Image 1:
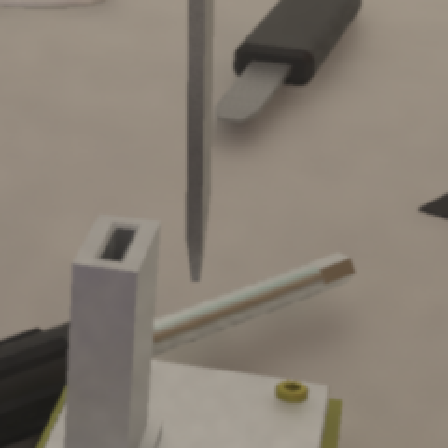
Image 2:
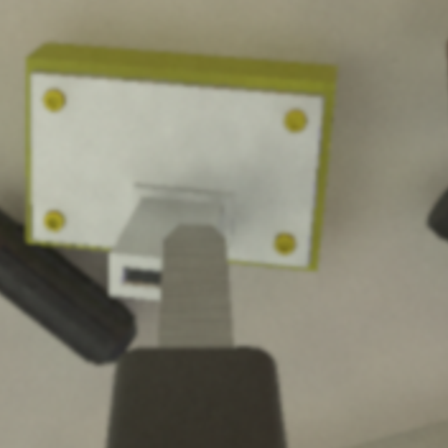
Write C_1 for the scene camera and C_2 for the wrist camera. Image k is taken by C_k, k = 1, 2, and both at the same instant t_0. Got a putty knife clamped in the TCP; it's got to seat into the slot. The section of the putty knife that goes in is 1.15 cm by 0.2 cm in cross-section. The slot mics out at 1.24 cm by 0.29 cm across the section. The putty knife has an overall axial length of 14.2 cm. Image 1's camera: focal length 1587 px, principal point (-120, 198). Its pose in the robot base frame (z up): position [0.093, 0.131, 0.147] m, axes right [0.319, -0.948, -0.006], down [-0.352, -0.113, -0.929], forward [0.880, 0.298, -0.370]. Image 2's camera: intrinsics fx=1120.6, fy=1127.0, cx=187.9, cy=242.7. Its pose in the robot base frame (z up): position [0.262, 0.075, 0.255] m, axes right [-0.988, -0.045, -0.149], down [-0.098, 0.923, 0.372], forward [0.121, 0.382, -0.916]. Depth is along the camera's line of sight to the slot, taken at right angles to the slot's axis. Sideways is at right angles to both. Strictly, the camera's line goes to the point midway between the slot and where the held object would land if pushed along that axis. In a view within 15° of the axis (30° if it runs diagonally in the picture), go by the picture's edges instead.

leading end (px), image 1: (197, 268)
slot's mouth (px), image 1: (117, 241)
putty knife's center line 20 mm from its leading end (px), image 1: (199, 133)
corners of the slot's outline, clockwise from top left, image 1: (115, 223), (136, 226), (119, 260), (98, 257)
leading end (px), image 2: (194, 226)
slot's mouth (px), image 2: (155, 279)
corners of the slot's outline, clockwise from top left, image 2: (124, 268), (187, 275), (186, 289), (124, 282)
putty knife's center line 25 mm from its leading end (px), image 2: (195, 286)
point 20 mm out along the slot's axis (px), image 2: (135, 324)
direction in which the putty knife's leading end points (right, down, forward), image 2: [0.00, -0.41, 0.91]
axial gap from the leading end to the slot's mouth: 1 mm
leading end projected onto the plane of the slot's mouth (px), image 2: (195, 225)
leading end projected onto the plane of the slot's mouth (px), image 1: (197, 273)
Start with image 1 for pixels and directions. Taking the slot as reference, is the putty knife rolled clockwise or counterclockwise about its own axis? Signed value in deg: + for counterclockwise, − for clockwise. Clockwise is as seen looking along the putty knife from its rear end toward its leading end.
+2.9
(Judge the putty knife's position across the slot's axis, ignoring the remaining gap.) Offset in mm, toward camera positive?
9 mm
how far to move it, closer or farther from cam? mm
farther, 9 mm
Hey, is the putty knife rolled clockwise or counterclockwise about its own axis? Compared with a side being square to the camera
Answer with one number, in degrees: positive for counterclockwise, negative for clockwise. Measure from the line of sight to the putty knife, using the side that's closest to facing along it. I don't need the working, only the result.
-5.1
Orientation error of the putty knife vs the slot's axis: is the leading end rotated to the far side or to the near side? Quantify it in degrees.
8.2 degrees to the far side
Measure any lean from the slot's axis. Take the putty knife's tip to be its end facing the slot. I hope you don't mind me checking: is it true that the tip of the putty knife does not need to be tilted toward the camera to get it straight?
No
